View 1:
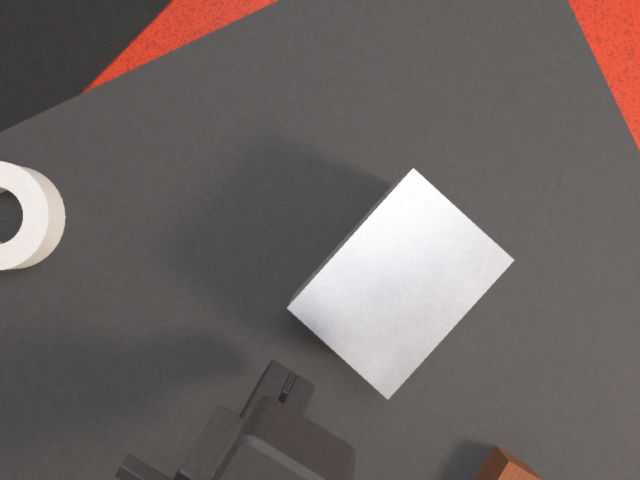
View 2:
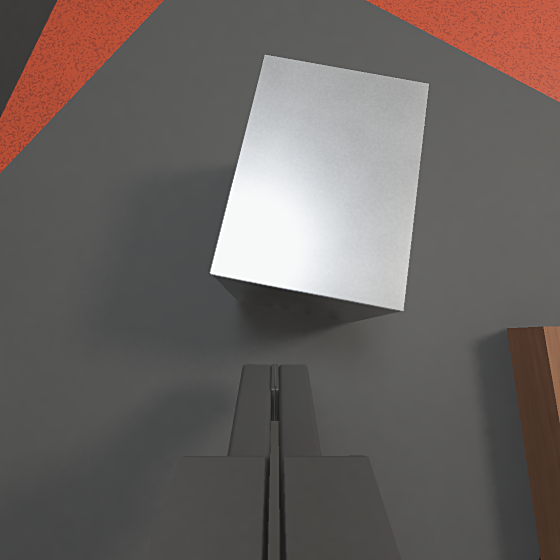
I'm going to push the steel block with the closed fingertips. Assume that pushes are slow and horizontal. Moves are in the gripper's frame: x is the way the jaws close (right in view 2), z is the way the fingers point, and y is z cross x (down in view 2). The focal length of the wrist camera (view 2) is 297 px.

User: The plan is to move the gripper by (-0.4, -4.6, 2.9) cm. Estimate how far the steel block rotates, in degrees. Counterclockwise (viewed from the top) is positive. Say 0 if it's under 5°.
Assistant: -10
